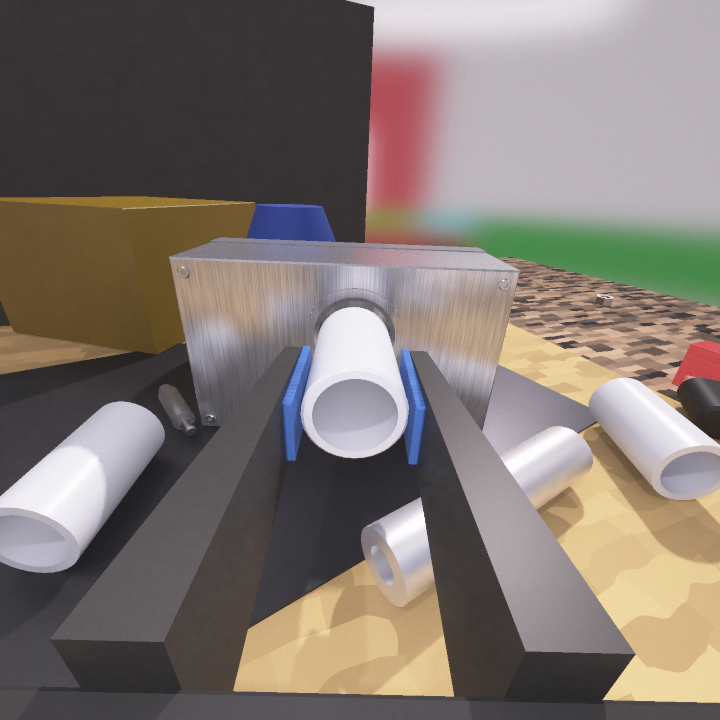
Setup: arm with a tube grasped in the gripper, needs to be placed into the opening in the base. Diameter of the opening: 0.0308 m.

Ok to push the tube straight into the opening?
No. Shift the tube 2.8 mm farther from the camera. Then slide it straight in.

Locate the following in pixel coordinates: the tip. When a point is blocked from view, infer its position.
(353, 341)

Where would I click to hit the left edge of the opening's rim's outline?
(318, 335)

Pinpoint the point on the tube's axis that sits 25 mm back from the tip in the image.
(354, 369)

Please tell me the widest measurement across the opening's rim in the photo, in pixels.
72

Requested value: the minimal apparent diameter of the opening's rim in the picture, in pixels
67

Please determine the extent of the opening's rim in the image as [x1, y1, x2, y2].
[318, 302, 390, 369]

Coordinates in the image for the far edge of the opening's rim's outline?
(352, 369)

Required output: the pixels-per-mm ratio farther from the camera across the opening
2.2

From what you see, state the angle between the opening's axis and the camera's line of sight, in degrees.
22.4

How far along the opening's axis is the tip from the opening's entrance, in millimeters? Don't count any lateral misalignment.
11.4 mm

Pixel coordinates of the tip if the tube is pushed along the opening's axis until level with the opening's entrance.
(354, 331)
